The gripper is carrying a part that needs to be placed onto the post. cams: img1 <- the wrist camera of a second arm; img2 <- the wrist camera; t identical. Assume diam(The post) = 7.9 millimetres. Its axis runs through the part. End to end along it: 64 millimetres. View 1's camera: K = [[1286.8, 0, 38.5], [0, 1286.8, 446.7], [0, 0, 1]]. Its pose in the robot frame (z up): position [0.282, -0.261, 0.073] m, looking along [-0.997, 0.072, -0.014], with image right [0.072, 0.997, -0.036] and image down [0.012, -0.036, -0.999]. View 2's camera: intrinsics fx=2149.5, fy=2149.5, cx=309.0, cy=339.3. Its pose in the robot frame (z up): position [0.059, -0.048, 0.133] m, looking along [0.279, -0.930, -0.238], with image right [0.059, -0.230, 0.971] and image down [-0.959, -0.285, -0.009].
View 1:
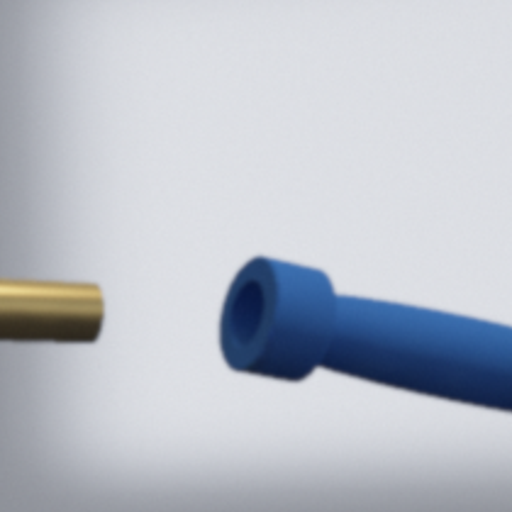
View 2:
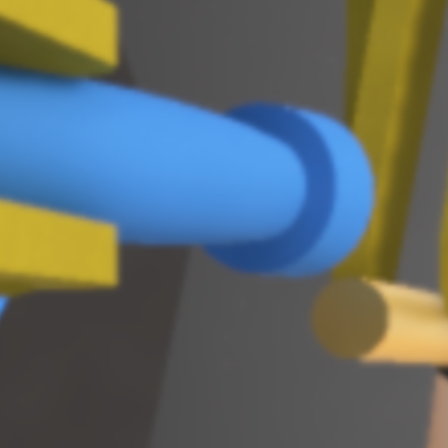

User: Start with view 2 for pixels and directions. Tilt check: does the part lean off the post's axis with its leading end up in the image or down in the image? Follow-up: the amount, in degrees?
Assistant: Up, 3°

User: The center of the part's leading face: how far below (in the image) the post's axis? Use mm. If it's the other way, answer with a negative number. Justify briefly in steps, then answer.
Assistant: Leading end at (298, 194), post at (350, 318)
Gap along the axis ≈ 16.2 mm
Pushed straight on, it lands at (345, 209)
Its miss has a component of 105.2 px up in the image
Scale that way ≈ 10.34 px/mm
Offset = 105.2 / 10.34 = 10.2 mm
Answer: -10.2

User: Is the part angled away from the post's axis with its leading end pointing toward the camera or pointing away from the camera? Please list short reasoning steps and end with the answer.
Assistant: Leading end at (298, 194)
30 mm back along its center line: (134, 168)
If it were straight, that would be at (188, 159)
The difference has a component of 52.5 px away from the camera
At about 12.25 px/mm, that's 52.5 / 12.25 = 4.3 mm
Its tail end leans asin(4.3 / 30) = 8° that way, so its leading end points toward the camera
Answer: Toward

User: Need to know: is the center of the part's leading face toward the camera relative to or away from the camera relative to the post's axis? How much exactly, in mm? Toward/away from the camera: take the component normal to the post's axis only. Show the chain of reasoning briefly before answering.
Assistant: View 2: leading end at (298, 194), post at (350, 318)
View 1: leading end at (246, 313), post at (93, 313)
Let g be the gap along the axis, d the offset away from view 2's camera, and s the offset downward in view 2
s ≈ -10.2 mm
In view 2 it looks 6.0 mm out along the axis: 0.26 g + 0.96 d + 0.09 s = 6.0
In view 1 it looks 18.9 mm out along the axis: 0.93 g + 0.12 d - 0.35 s = 18.9
Solving: g = 16.1 mm, d = 2.8 mm
Answer: Away, 2.8 mm

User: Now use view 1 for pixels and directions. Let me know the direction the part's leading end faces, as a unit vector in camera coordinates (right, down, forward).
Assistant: [-0.93, -0.15, -0.34]

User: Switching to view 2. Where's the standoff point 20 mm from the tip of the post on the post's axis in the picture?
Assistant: (291, 310)

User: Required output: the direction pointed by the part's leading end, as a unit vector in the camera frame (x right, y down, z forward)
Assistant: [0.42, 0.01, 0.91]

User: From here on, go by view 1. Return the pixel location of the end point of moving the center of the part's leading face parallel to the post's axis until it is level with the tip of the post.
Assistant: (125, 308)
